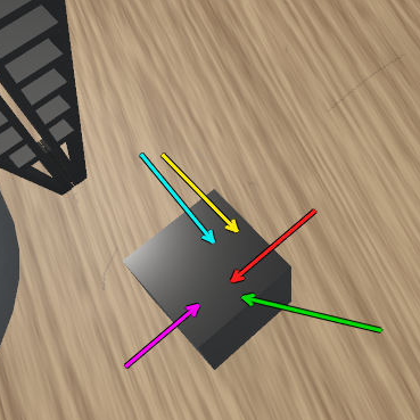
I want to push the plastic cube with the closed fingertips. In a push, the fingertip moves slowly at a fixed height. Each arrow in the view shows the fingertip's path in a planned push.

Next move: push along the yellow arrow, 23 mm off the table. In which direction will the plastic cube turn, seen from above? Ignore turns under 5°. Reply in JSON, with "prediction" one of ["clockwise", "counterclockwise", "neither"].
{"prediction": "clockwise"}
